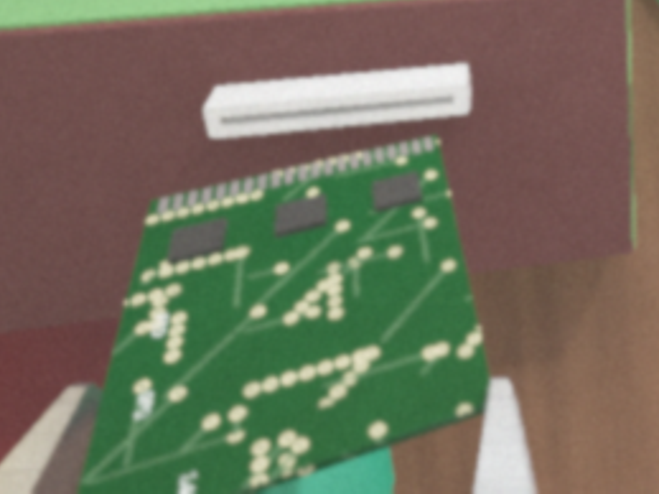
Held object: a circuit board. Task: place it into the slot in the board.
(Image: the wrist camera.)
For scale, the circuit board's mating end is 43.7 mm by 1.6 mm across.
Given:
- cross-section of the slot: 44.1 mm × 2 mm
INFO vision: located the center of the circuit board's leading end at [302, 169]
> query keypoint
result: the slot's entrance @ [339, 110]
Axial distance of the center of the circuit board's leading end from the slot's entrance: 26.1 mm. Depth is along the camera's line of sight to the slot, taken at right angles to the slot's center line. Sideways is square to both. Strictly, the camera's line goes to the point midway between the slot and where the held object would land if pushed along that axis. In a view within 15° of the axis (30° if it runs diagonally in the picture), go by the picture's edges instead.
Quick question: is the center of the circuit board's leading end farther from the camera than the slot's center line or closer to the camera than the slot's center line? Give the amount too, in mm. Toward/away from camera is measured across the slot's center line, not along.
Closer, 6 mm

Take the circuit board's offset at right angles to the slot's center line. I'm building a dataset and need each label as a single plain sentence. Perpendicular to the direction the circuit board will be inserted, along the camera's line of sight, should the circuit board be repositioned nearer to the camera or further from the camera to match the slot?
It should be repositioned further from the camera.

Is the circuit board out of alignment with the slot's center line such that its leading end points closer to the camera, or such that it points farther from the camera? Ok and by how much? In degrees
Farther, 5°

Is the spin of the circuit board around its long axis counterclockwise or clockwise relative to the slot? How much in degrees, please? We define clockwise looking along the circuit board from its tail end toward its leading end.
0°

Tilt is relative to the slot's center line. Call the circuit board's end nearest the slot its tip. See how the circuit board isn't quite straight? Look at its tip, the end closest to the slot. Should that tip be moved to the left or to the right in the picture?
Right

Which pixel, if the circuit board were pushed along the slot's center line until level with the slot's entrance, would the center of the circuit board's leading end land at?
[334, 80]
